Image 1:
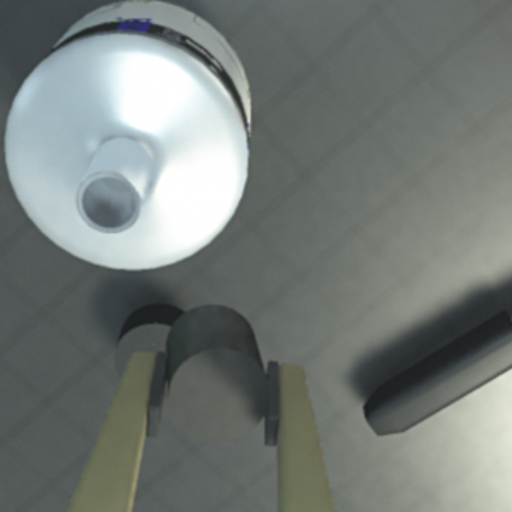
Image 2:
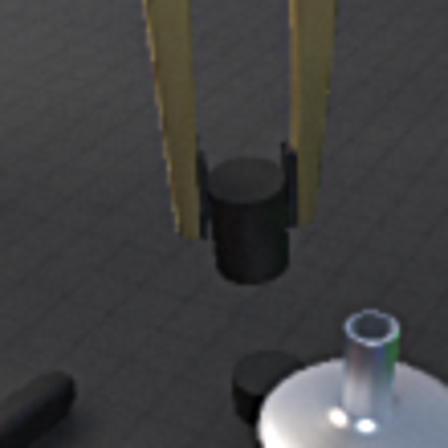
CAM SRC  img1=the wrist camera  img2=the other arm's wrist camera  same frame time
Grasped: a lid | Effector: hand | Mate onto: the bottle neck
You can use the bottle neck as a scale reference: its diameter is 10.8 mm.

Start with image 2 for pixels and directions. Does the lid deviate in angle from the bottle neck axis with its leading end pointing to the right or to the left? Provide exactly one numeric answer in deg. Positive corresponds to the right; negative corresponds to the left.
3

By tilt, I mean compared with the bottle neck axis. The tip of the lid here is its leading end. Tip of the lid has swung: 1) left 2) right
2

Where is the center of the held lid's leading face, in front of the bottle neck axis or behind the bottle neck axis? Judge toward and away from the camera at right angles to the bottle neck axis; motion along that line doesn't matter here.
behind

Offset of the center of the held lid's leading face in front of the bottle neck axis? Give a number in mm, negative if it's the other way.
-16.1

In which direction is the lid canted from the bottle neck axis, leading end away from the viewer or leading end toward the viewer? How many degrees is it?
away, 8°

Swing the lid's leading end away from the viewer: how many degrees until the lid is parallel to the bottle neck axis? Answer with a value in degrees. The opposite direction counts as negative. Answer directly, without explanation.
-8
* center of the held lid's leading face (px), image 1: (211, 346)
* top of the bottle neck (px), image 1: (108, 203)
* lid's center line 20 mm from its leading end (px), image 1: (218, 392)
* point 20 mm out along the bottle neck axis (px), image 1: (91, 247)
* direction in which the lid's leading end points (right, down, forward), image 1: [-0.11, -0.35, 0.93]
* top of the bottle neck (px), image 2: (371, 326)
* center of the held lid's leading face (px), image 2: (252, 261)
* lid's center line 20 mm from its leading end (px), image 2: (245, 185)
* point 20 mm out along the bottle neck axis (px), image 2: (377, 241)
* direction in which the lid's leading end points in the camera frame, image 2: [0.05, 0.79, 0.61]
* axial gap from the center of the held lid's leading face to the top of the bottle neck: 4.2 mm
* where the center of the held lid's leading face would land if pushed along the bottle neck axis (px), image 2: (252, 278)
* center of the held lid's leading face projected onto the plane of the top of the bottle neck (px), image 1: (212, 335)
